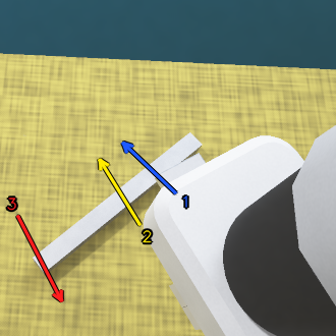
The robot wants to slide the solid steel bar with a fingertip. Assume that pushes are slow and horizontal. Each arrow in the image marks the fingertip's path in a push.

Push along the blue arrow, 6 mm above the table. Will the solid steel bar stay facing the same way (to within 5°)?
No.
